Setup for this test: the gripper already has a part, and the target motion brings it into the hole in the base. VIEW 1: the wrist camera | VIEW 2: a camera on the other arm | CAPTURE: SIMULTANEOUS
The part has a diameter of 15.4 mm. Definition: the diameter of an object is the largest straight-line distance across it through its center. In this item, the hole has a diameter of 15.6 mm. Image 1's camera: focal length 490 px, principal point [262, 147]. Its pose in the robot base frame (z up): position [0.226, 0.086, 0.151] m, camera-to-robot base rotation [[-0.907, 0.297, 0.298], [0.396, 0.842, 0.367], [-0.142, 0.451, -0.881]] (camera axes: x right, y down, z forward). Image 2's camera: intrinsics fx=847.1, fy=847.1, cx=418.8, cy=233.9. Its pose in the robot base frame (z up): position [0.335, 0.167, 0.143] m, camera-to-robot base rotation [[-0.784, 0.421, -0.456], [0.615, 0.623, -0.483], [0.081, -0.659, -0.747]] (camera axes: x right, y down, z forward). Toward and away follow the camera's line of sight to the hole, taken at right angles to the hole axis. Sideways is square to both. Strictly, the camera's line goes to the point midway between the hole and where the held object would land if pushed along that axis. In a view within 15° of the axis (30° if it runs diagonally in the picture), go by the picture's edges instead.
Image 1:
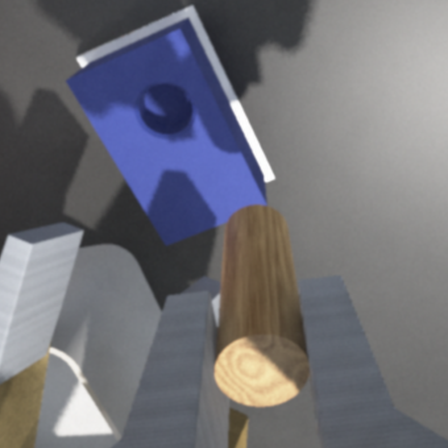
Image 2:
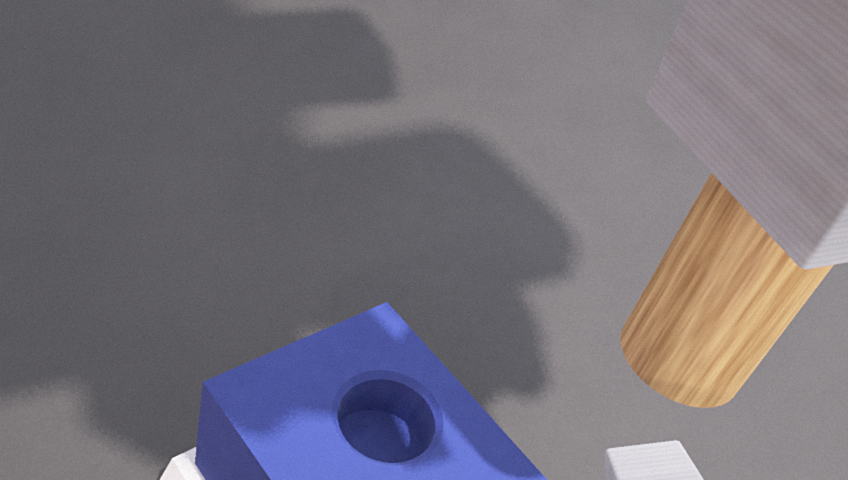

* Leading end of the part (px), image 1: [256, 232]
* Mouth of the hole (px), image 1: [165, 110]
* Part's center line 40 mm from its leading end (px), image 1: [262, 363]
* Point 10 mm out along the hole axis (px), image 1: [159, 122]
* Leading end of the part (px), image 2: [679, 356]
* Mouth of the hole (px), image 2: [388, 415]
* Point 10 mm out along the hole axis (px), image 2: [402, 375]
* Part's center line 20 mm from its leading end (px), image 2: [757, 238]
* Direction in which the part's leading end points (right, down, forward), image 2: [-0.23, 0.73, 0.64]
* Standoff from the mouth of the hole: 35 mm
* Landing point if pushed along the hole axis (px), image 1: [254, 169]

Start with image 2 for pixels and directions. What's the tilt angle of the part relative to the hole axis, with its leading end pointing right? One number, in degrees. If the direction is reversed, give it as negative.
0

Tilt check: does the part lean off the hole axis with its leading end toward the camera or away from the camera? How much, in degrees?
Toward, 1°

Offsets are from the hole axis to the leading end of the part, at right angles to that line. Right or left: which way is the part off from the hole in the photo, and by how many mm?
Right, 32 mm

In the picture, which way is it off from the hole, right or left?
right

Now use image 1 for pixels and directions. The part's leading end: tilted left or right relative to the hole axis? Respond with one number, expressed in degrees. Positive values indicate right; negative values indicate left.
0

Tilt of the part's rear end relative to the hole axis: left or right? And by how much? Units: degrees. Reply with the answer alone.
0°

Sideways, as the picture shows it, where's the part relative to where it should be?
Too far right

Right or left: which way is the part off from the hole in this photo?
It's off to the right.
